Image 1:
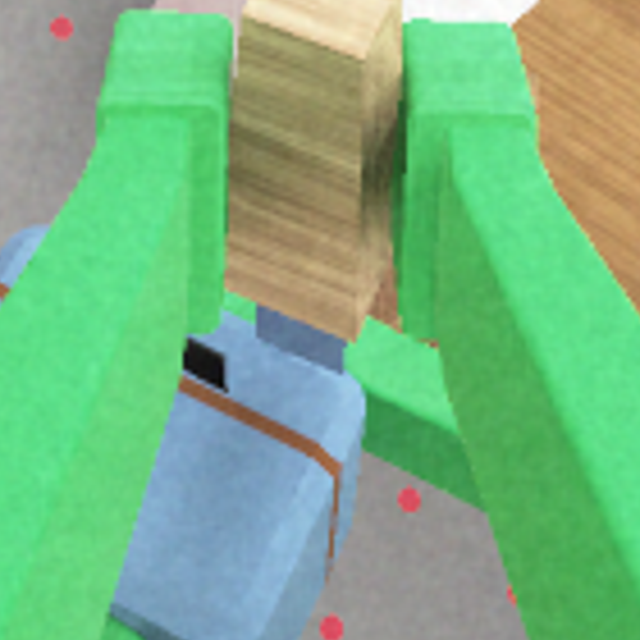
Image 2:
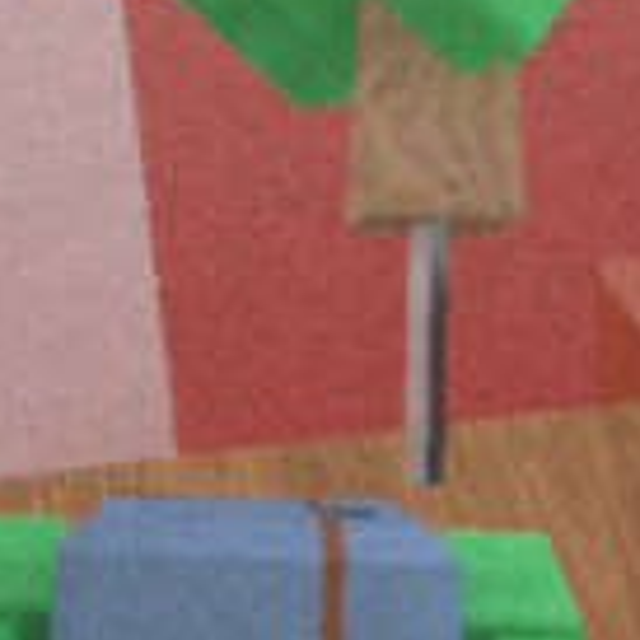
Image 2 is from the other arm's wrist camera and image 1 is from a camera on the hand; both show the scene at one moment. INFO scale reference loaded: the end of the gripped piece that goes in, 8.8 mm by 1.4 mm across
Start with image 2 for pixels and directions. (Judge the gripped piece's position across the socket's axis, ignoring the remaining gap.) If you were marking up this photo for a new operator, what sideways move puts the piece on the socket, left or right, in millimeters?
Left, 5.0 mm

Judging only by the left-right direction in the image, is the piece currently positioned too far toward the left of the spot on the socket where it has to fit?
No

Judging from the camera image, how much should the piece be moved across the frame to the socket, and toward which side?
5.0 mm toward the left

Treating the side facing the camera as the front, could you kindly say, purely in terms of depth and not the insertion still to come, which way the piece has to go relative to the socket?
Toward the back

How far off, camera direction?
10.3 mm too close to the camera.

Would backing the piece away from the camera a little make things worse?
No
